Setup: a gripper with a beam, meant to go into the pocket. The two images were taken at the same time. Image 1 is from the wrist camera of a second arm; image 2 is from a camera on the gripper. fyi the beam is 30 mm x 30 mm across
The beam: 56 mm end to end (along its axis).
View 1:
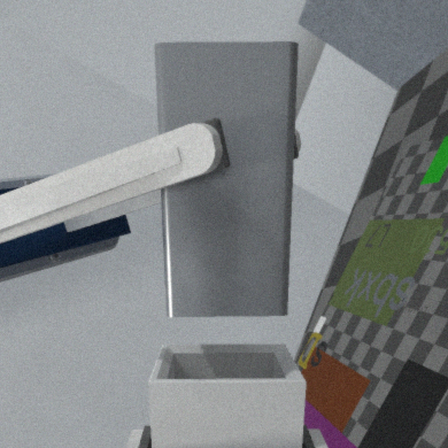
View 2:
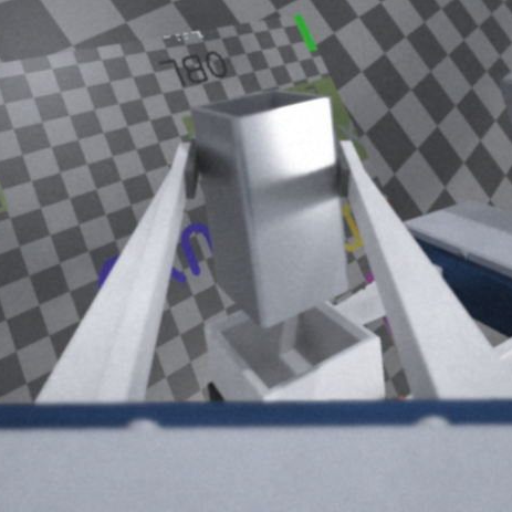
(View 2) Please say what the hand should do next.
It's lined up and straight, so slide it straight in.
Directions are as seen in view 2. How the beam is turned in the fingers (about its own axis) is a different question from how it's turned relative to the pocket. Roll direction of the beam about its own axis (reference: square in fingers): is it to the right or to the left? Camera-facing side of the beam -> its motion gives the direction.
right
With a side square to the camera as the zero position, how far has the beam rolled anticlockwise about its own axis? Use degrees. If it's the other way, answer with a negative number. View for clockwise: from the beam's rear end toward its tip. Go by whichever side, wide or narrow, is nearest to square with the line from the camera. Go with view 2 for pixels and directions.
28
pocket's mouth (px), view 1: [225, 359]
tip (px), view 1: [225, 306]
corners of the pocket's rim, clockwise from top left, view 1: [173, 346], [274, 346], [288, 376], [164, 376]
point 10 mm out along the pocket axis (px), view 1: [225, 324]
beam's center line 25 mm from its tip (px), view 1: [225, 206]
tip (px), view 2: [281, 285]
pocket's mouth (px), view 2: [286, 330]
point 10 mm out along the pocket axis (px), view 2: [282, 301]
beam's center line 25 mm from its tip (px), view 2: [271, 207]
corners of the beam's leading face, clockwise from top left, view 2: [215, 283], [295, 251], [353, 288], [262, 330]
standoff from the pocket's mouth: 1.5 cm
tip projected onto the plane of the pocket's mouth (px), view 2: [287, 330]
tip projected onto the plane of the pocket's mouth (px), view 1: [225, 360]
